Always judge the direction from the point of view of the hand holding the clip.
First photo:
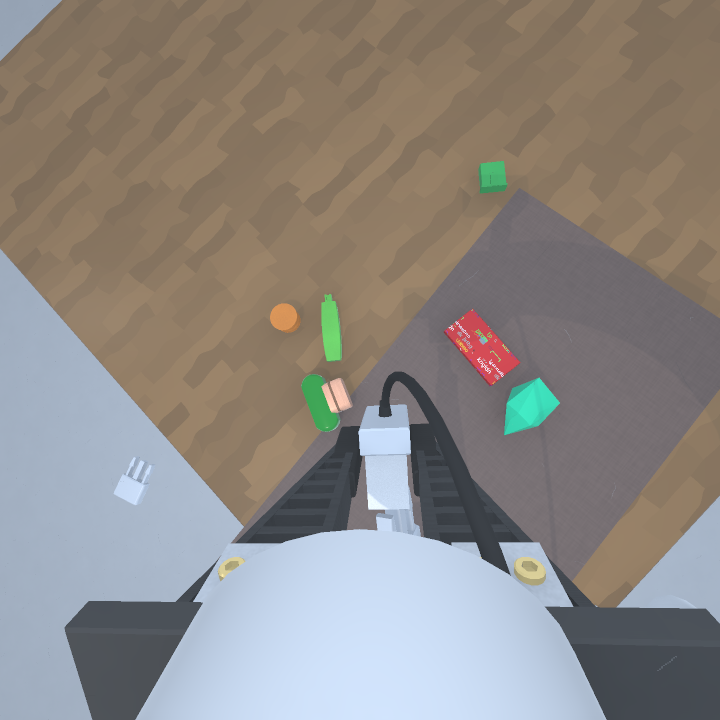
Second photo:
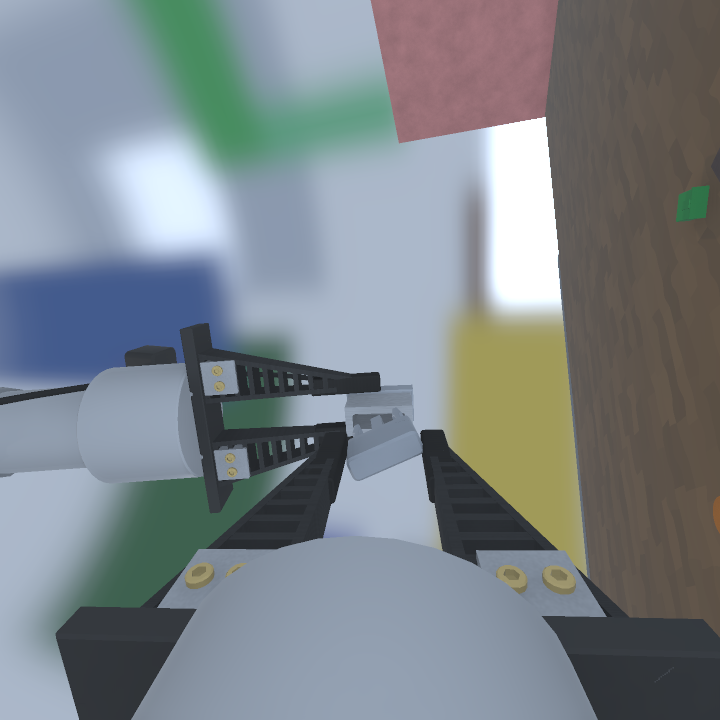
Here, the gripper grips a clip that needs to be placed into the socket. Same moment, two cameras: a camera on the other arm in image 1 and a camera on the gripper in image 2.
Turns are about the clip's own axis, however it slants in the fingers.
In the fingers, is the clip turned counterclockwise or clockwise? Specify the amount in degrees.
counterclockwise, 21°
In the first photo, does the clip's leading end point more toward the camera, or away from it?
toward
